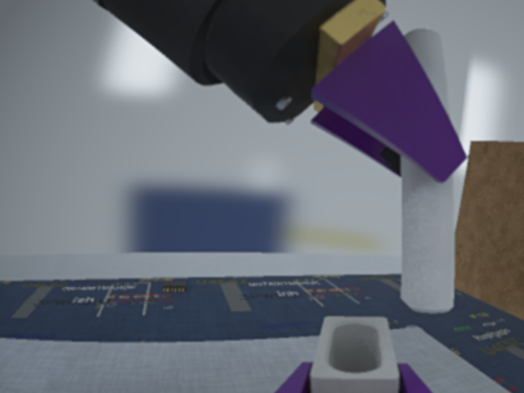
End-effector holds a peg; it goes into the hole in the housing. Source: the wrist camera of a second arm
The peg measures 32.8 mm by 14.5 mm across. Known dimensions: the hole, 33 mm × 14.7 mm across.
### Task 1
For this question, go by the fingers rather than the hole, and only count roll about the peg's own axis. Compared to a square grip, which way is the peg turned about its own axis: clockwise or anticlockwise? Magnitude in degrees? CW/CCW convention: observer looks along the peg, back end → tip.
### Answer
9 deg clockwise

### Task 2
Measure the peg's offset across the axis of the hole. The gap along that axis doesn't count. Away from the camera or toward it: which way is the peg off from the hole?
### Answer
away

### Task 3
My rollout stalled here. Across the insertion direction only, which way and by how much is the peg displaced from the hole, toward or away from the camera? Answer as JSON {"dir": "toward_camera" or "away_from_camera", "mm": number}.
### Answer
{"dir": "away_from_camera", "mm": 21.2}

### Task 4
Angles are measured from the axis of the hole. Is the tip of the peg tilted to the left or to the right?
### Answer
The tip is tilted to the right.

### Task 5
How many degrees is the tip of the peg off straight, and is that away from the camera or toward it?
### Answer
10°, toward the camera

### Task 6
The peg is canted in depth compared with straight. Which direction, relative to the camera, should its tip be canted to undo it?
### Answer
Away from the camera

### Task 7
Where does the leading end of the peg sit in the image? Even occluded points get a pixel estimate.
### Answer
(424, 305)

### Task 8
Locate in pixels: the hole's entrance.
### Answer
(355, 342)

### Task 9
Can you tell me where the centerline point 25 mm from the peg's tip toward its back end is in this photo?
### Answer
(425, 233)

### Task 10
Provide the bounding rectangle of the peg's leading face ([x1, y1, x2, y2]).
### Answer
[404, 298, 448, 312]

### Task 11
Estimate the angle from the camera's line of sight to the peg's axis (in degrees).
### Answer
81

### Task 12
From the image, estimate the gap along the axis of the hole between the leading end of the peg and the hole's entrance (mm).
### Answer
5.4

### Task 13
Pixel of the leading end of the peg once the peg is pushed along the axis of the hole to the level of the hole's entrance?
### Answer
(423, 319)

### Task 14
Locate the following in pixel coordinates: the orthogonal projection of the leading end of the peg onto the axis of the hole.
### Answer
(355, 325)
